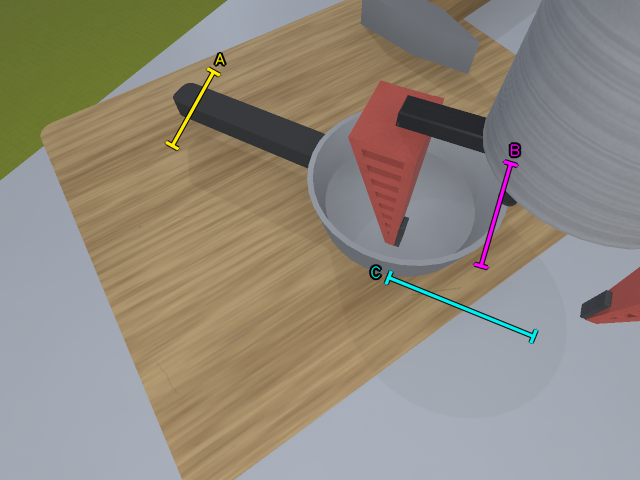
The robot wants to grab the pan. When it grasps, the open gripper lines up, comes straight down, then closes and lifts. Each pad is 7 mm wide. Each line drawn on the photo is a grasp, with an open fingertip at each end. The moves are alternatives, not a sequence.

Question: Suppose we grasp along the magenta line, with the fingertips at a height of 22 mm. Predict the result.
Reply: It slips out as the fingers close.

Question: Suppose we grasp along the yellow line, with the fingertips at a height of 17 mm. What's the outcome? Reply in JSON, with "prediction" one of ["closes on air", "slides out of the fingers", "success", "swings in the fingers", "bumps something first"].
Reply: {"prediction": "swings in the fingers"}
